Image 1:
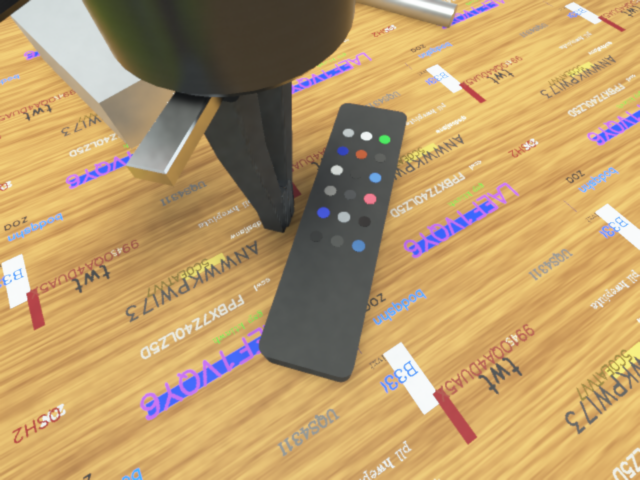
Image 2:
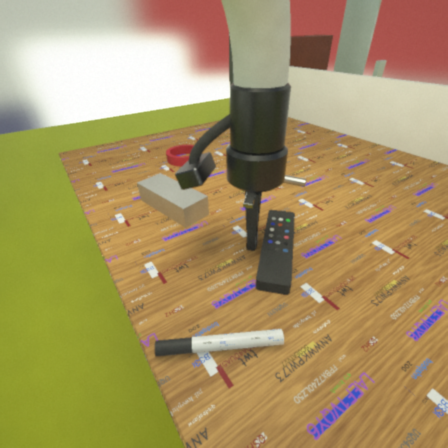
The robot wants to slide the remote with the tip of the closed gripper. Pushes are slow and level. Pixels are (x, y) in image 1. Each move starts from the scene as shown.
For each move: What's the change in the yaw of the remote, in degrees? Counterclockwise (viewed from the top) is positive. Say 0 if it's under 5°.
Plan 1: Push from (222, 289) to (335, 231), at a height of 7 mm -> 8
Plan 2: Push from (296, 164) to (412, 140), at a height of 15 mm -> -31
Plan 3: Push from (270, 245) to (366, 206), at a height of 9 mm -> 0
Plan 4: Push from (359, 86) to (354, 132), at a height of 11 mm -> 0
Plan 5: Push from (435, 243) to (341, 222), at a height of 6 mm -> 0
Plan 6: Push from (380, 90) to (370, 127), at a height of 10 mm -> 0
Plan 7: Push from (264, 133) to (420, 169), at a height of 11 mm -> -38
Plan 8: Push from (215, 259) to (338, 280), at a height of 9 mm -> 21
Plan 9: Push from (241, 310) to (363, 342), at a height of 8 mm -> 29
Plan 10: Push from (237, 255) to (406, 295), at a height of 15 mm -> 41
